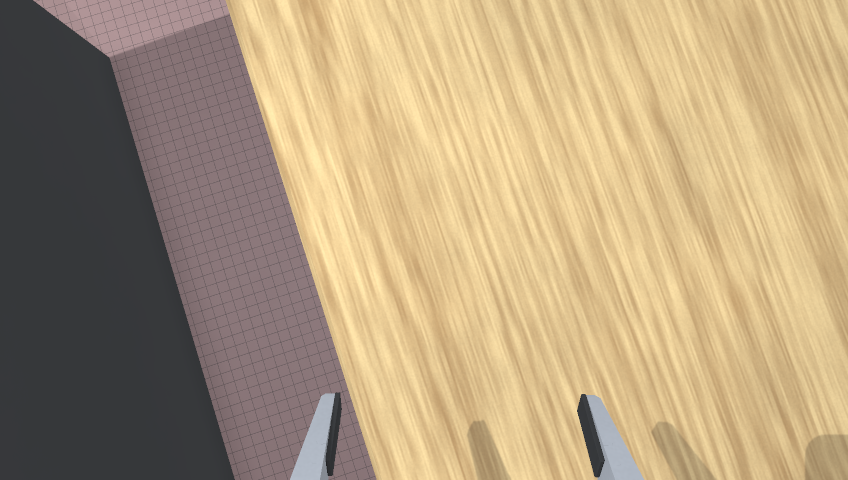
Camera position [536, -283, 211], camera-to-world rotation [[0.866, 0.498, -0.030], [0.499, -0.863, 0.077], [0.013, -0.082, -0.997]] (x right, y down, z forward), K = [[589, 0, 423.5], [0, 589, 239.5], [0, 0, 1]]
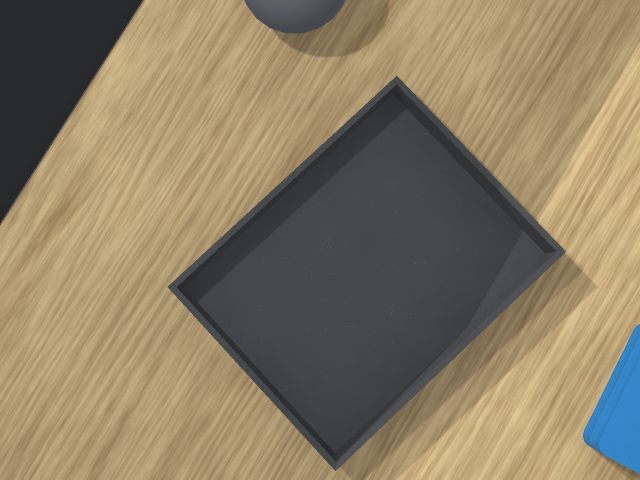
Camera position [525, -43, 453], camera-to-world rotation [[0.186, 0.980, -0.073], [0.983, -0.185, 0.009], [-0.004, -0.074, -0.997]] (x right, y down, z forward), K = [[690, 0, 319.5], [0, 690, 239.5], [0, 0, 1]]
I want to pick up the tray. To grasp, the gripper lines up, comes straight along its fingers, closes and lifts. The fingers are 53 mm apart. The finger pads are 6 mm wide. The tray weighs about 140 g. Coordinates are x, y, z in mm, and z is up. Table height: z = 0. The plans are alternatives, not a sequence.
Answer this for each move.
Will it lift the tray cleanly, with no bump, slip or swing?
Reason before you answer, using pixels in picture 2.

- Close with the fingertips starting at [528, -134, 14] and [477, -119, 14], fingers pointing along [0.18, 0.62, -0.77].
Open fingertips: [182, 322] and [192, 239]
Their height above the table: 14 mm
Way in: clear.
The fingers overlap it by 15 mm from their tips.
They meet a corner or a slope.
That's too steep for friction to hold.
Answer: No

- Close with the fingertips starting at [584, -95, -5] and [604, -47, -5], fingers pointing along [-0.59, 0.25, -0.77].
Open fingertips: [260, 394] and [339, 411]
Their height above the table: -5 mm
Way in: a finger hits the tray at [333, 468].
Answer: No

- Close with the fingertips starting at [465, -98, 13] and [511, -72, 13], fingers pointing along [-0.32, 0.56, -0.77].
Open fingertips: [220, 215] and [273, 278]
Their height above the table: 13 mm
Way in: clear.
The fingers overlap it by 19 mm from their tips.
Width at the pads: 4 mm
Once gripped, the pads press on it head-on.
Weight: about 140 g
Center of mass: [364, 270]
The pads can hold that.
Answer: Yes
